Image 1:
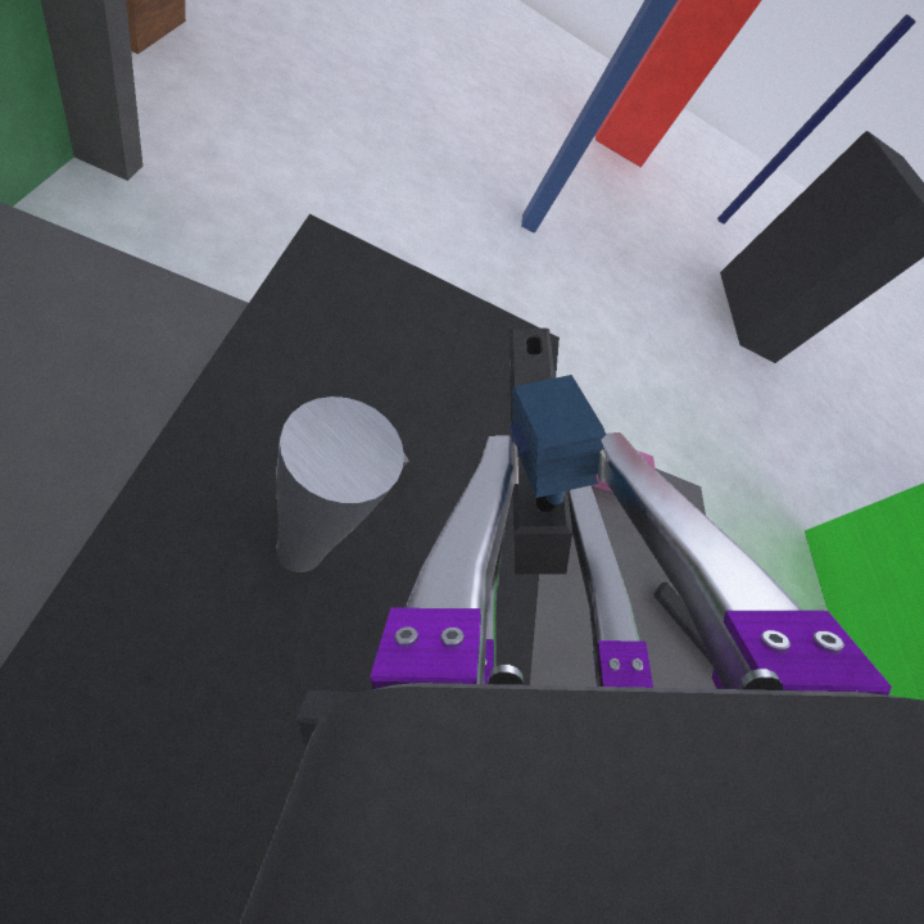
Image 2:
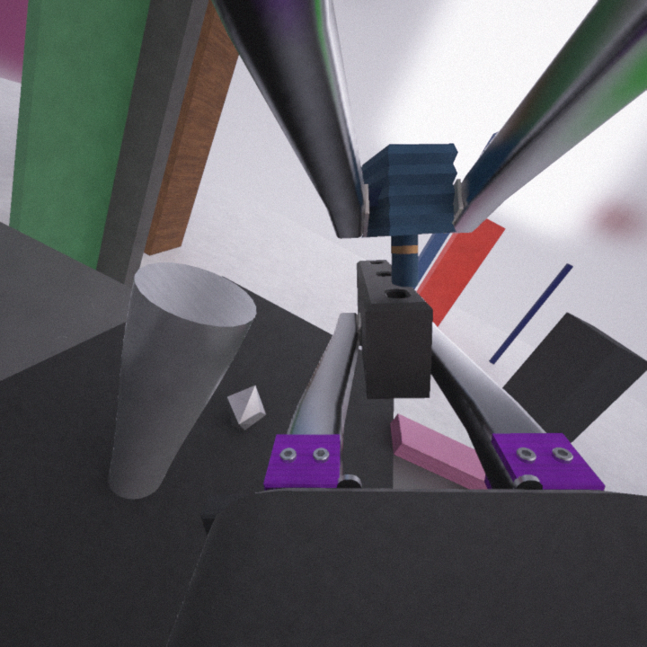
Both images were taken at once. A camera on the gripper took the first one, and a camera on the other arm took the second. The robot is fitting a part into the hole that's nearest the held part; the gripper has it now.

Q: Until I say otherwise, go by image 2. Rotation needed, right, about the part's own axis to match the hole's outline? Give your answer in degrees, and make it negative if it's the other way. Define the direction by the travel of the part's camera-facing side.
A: -14

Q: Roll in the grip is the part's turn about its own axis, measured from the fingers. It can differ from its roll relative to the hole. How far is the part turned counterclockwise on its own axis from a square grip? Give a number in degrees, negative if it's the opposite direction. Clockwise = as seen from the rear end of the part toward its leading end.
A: +14

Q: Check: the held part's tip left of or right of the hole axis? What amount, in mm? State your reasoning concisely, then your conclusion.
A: Leading end at (404, 284), hole at (397, 293)
Gap along the axis ≈ 3.2 mm
Pushed straight in, it lands at (404, 293)
Its miss has a component of 7.1 px right
Scale that way ≈ 2.8 px/mm
Offset = 7.1 / 2.8 = 2.5 mm
Answer: Right, 2.5 mm

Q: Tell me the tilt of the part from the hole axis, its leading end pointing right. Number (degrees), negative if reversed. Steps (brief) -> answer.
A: Leading end at (404, 284)
30 mm back along its center line: (403, 197)
If it were straight, that would be at (405, 197)
The difference has a component of 1.7 px left
At about 3.03 px/mm, that's 1.7 / 3.03 = 0.6 mm
Its rear end leans asin(0.6 / 30) = 1° that way, so its leading end points right
Answer: +1

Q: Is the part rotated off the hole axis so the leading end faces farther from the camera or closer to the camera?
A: Closer

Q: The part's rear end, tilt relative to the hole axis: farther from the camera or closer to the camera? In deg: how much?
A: Farther, 3°
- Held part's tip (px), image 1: (551, 491)
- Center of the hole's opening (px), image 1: (544, 494)
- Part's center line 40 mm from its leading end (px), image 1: (555, 413)
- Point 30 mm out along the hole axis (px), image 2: (397, 207)
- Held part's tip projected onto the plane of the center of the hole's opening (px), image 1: (551, 496)
